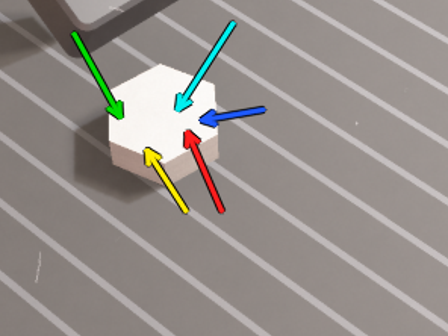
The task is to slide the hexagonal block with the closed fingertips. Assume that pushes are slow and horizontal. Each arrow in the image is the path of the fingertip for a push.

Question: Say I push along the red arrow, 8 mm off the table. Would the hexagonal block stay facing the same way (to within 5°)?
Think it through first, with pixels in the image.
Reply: The push goes from (221, 210) to (187, 132).
In the image, it goes mostly up.
The center of mass is at (163, 124).
The push's line passes right of the center of mass.
Pushing up, right of the center of mass, turns it counterclockwise.
Answer: No.
